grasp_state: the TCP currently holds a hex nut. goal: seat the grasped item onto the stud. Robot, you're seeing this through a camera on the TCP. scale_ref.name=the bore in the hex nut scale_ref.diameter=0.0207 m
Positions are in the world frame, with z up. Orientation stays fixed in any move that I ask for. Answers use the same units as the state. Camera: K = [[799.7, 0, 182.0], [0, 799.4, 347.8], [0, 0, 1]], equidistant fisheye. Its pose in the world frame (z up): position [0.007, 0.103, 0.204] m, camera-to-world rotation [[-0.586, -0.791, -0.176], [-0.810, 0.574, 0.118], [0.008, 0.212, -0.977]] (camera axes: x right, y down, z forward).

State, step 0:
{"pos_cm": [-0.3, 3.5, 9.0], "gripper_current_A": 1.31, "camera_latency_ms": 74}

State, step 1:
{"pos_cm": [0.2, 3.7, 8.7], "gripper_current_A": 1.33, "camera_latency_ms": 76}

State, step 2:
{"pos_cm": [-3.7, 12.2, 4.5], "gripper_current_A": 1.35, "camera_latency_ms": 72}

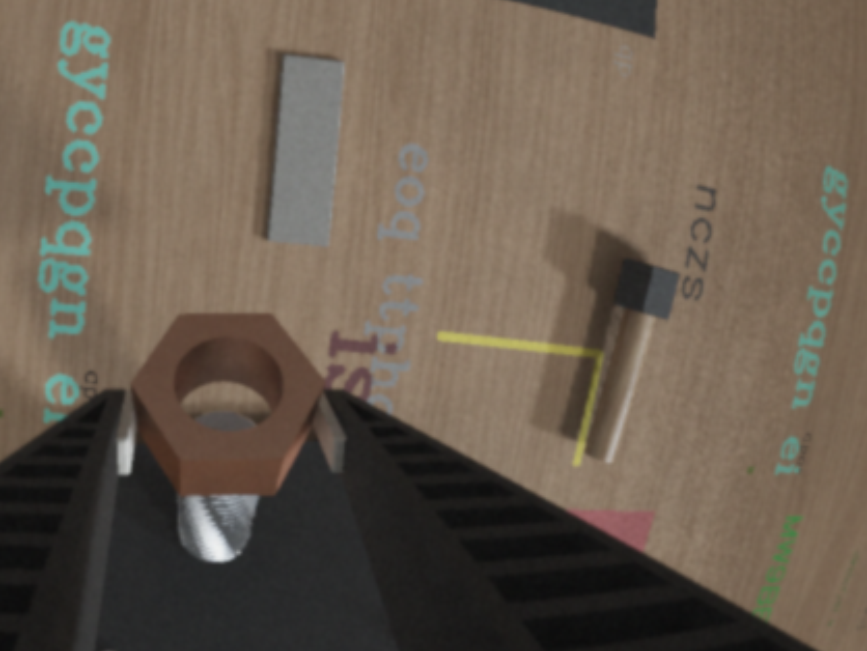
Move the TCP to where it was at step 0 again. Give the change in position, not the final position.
[3.4, -8.7, 4.5]
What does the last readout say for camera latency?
72 ms
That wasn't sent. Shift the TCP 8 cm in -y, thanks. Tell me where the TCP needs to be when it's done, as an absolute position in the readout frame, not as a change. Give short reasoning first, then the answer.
Now at [-3.7, 12.2, 4.5]
Move by [0.0, -8.0, 0.0]
x: -3.7 + 0.0 = -3.7
y: 12.2 - 8.0 = 4.2
z: 4.5 + 0.0 = 4.5
So: [-3.7, 4.2, 4.5]
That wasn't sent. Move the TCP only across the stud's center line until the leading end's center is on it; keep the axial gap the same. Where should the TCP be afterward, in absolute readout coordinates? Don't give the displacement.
[-3.7, 12.2, 4.5]
